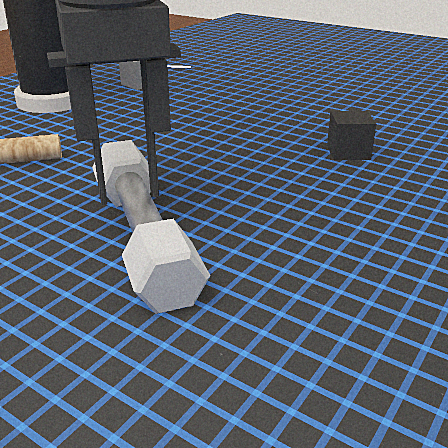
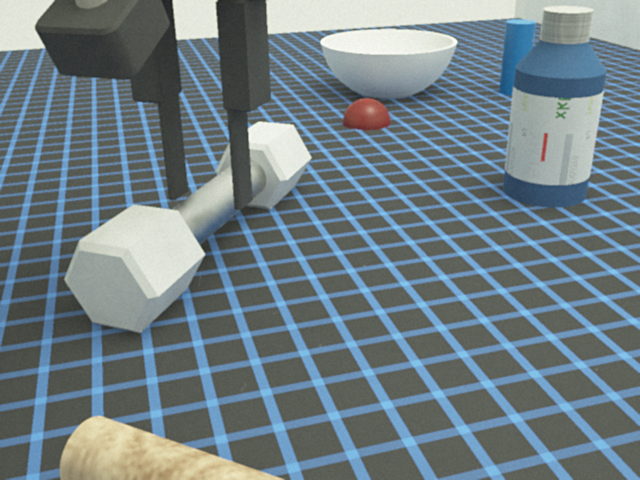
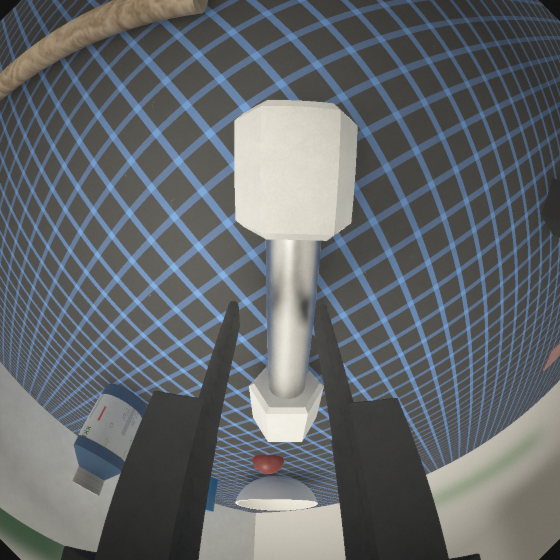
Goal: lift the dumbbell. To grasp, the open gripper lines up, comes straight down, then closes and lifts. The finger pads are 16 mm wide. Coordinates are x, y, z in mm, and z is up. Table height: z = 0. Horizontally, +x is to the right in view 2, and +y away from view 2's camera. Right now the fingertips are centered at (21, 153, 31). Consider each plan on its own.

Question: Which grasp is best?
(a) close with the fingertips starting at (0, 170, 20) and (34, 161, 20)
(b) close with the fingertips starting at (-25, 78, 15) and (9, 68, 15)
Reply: (a)

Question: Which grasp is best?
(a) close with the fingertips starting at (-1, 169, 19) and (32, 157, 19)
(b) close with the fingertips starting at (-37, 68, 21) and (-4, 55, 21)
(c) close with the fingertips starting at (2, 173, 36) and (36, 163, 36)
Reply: (a)

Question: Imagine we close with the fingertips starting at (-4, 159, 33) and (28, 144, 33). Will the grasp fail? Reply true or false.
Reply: true

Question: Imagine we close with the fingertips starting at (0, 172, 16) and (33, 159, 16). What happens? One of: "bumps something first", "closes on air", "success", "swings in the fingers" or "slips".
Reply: success

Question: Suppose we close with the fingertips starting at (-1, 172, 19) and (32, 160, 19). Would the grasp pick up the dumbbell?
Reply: Yes

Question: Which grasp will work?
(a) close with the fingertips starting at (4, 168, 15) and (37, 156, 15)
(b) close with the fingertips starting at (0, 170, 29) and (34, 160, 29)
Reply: (a)
